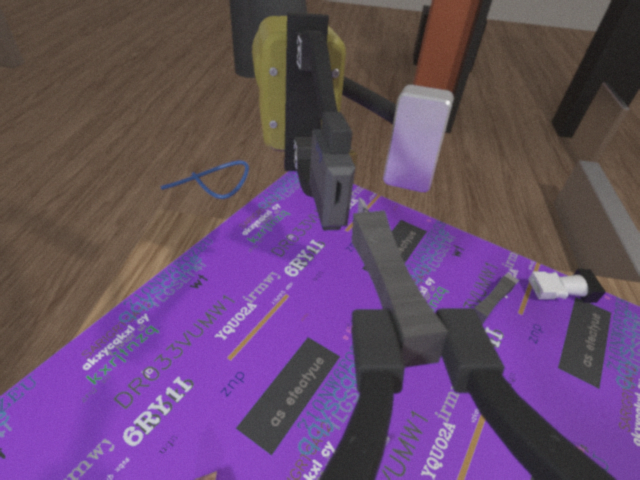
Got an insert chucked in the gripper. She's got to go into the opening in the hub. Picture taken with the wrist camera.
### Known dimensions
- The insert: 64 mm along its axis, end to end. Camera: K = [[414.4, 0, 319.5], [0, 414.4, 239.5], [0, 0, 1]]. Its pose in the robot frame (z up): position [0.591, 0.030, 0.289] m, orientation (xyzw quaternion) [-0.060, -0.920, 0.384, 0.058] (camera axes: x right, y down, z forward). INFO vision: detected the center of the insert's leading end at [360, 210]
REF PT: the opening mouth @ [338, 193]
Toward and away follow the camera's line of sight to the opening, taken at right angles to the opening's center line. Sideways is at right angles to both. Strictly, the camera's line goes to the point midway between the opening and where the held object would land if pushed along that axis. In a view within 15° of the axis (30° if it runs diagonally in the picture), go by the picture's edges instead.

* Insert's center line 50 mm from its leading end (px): [404, 309]
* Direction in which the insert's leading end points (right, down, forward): [-0.17, -0.61, 0.78]
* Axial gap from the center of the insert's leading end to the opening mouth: 18.7 mm
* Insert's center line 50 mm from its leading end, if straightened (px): [403, 308]
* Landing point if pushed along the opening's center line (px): [349, 184]
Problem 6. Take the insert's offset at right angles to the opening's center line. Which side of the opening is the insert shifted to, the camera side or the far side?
The camera side, 1.7 mm.
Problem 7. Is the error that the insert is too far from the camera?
No
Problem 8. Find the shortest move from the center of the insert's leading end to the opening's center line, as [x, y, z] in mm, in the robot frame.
[4.4, 0.5, -3.7]
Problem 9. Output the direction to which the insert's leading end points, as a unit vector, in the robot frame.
[0.01, -0.99, -0.12]
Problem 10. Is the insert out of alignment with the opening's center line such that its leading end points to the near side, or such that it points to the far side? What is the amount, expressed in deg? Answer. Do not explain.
Near side, 1°
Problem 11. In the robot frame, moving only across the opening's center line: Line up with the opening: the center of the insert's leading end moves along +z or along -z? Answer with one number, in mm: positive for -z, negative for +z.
3.7
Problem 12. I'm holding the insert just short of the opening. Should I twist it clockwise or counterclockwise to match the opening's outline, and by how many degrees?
Clockwise, 4 degrees.
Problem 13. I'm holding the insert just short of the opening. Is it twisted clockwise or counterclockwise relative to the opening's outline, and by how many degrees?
Counterclockwise, 4 degrees.
